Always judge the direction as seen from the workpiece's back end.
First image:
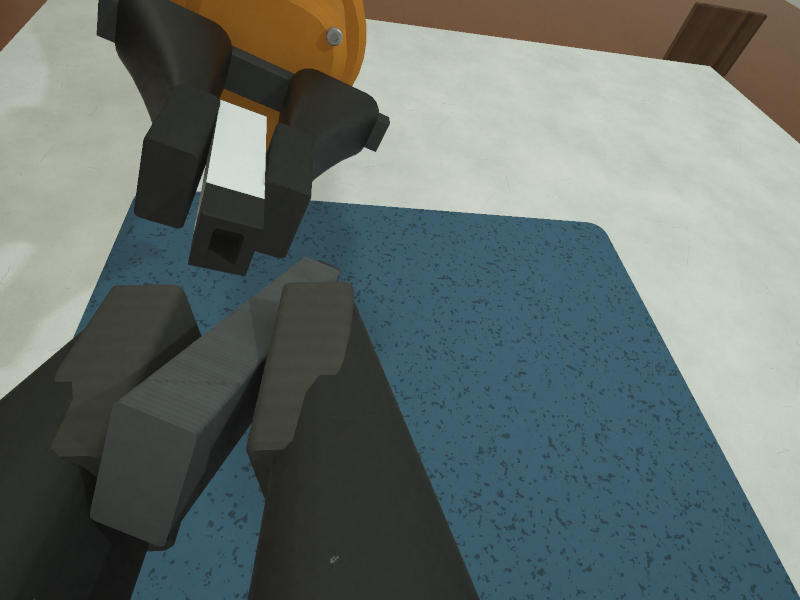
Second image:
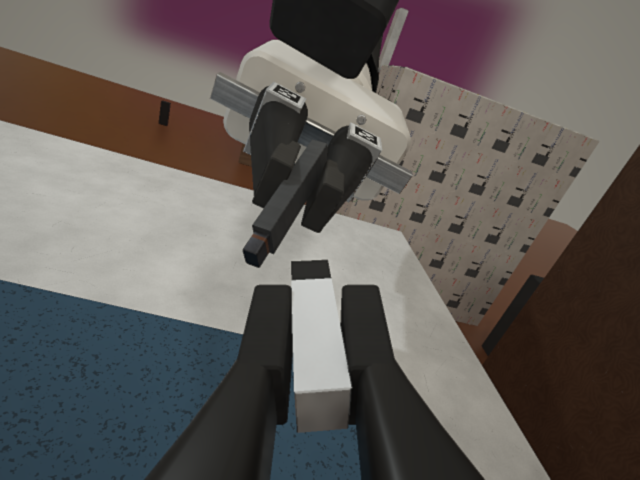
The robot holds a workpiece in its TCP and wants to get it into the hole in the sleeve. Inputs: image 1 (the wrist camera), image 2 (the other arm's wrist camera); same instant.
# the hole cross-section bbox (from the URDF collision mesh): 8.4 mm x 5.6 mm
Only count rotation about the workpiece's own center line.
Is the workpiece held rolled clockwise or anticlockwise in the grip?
Clockwise
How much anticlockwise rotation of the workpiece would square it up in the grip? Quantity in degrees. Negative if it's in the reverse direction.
+23
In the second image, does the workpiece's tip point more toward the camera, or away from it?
Toward
